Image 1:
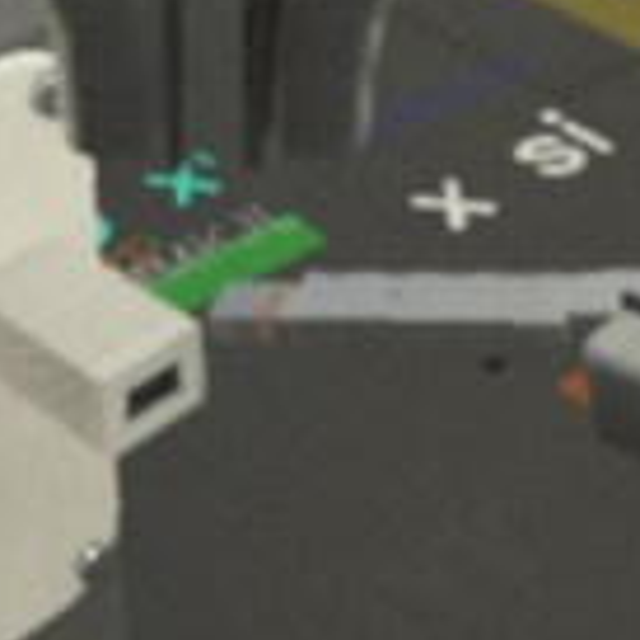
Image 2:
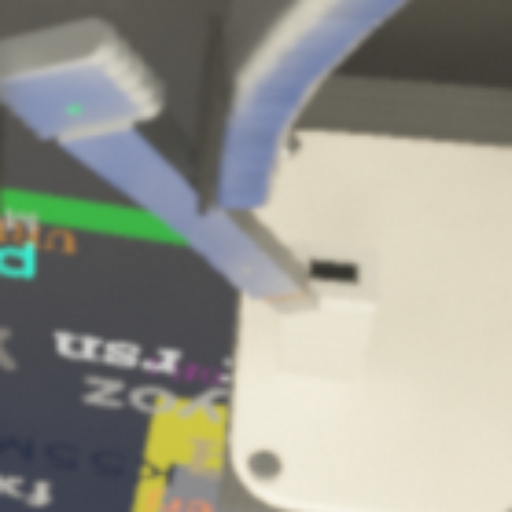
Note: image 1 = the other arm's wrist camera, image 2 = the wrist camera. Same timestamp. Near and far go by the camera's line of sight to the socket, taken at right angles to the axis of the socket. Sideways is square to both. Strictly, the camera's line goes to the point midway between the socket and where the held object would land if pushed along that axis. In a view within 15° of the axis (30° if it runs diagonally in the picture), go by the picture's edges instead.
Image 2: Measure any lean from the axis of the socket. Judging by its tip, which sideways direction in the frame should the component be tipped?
Left
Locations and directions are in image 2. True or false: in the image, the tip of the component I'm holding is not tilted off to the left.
True
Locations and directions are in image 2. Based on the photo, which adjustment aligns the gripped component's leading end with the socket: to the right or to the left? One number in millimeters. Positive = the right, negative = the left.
3.8
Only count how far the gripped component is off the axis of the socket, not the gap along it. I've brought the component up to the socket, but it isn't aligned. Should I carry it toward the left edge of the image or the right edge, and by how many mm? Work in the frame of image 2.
The right edge, 3.8 mm
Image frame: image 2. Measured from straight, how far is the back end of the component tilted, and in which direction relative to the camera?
16°, toward the camera
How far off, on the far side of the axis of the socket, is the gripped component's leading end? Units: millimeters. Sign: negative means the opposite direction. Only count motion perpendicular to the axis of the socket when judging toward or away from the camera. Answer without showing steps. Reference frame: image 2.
-10.4
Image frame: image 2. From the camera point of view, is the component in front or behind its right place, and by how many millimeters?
In front, 10.4 mm
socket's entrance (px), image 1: (153, 391)
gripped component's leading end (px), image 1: (219, 311)
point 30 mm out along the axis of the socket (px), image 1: (371, 538)
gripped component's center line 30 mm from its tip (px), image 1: (514, 316)
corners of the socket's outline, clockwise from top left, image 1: (126, 393), (178, 361), (179, 389), (128, 421)
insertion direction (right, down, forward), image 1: [-0.69, -0.35, 0.63]
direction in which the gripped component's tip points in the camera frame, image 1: [-0.91, 0.03, 0.41]
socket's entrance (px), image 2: (333, 271)
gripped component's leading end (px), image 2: (300, 304)
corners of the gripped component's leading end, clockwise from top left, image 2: (280, 298), (320, 293), (320, 311), (280, 315)
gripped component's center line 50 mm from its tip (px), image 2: (138, 147)
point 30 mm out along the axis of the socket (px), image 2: (358, 142)
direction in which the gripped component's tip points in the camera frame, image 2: [0.49, 0.44, 0.75]
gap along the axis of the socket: 4.9 mm
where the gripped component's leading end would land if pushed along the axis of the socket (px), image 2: (297, 323)
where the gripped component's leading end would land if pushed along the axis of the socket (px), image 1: (185, 290)
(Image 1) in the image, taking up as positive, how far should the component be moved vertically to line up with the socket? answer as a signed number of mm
-10.2 mm
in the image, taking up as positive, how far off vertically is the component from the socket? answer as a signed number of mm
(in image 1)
+10.2 mm
